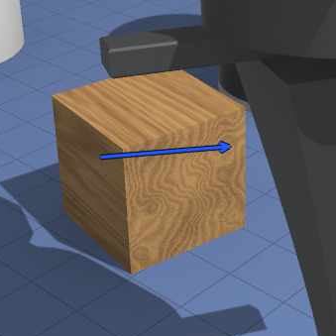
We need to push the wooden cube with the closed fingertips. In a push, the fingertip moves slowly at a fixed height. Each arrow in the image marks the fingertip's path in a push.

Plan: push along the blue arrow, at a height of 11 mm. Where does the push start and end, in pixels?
From (101, 157) to (228, 146)

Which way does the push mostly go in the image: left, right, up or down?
right

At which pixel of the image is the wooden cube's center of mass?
(150, 162)

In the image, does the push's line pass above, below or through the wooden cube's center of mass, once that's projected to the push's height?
Above it

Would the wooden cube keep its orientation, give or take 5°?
No
